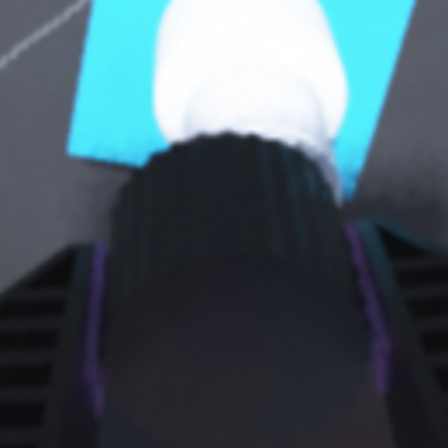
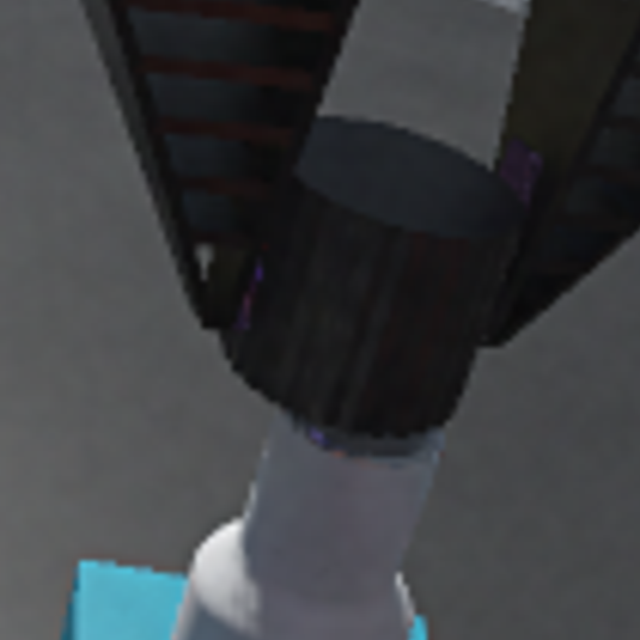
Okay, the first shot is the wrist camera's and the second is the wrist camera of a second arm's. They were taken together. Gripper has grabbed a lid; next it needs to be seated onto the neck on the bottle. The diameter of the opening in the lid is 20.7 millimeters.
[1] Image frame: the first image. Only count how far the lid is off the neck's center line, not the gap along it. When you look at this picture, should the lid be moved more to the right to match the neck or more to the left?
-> right
